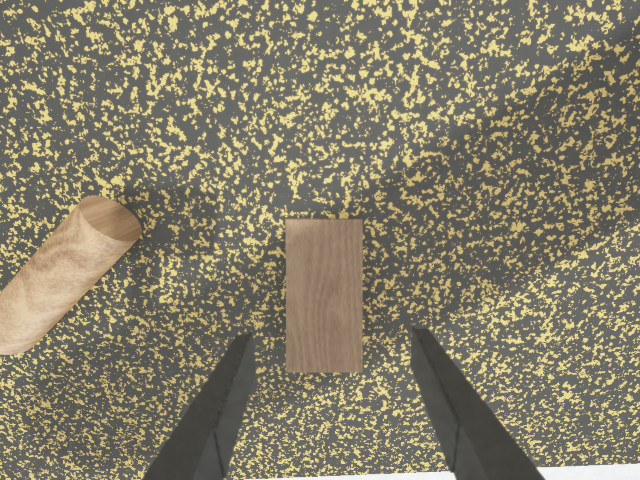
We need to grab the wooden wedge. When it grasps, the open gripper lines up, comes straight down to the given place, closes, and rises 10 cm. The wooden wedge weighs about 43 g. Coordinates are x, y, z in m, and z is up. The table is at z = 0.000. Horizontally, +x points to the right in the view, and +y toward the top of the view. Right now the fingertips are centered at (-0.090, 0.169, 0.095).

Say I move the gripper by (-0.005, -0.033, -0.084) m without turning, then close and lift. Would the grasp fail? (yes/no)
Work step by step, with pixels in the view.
Open fingertips: (277, 310) and (364, 307)
Their height above the table: 0.011 m
Way in: clear.
The fingers overlap it by 0.012 m from their tips.
Width at the pads: 0.046 m
Once gripped, the pads press on it head-on.
Weight: about 43 g
Center of mass: (324, 309), 0.001 m horizontally from the middle of where it's gripped
The pads can hold that.
Answer: no

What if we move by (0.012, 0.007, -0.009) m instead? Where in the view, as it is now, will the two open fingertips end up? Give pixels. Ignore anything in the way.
(288, 319) and (436, 314)

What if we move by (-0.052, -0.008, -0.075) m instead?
(194, 280) and (288, 277)
